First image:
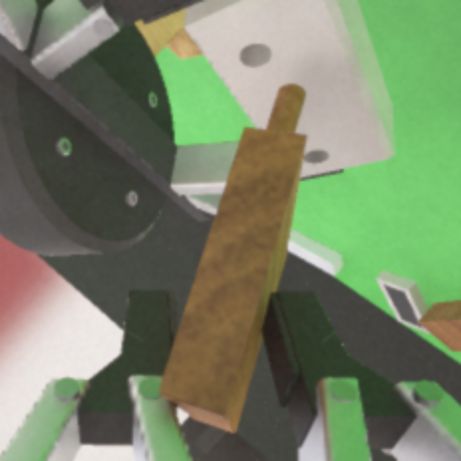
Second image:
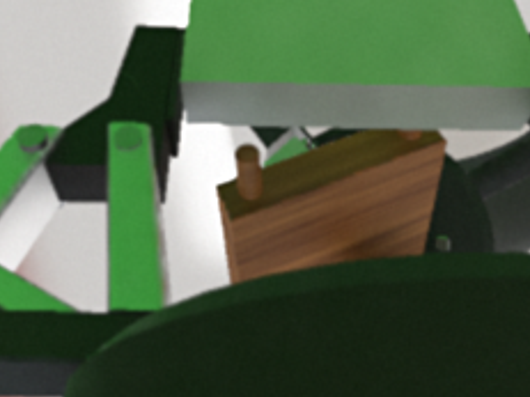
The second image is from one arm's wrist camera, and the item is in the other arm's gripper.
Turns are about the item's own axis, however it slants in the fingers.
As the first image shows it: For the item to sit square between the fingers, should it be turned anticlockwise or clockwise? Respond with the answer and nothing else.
clockwise
